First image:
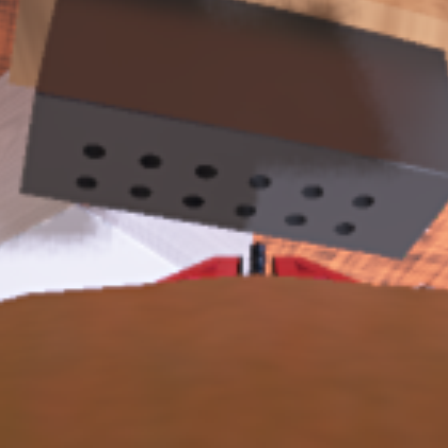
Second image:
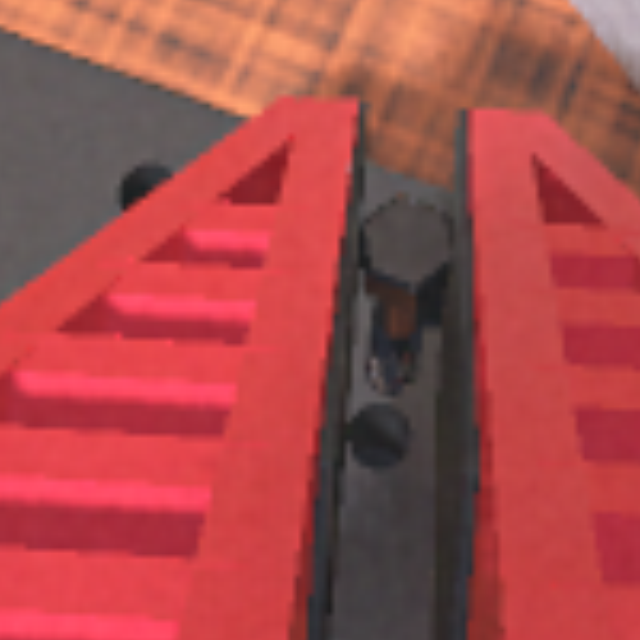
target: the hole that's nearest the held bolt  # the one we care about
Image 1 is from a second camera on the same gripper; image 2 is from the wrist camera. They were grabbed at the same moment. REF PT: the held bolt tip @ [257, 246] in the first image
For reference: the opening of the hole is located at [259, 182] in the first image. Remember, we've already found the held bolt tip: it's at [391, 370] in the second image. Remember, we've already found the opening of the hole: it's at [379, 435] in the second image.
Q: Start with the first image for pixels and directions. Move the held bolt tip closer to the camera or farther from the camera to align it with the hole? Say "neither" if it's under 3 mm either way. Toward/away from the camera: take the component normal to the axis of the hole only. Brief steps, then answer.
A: The first image: tip at [257, 246], hole at [259, 182]
The second image: tip at [391, 370], hole at [379, 435]
Let g be the gap along the axis, d the offset away from the first image's camera, and s the offset to the right in the first image
s ≈ -0.4 mm
In the first image it looks 10.9 mm out along the axis: 0.79 g + 0.61 d = 10.9
In the second image it looks 3.5 mm out along the axis: 0.25 g + 0.97 d - 0.03 s = 3.5
Solving: g = 13.8 mm, d = 0.0 mm
So: neither
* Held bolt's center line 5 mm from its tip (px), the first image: [257, 271]
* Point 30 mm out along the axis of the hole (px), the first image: [259, 329]
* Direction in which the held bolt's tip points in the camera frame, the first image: [0.01, -0.87, 0.50]
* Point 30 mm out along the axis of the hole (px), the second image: [394, 277]
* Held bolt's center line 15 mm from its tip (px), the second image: [404, 266]
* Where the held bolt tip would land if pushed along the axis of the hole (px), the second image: [385, 435]
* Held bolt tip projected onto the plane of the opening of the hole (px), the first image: [257, 182]
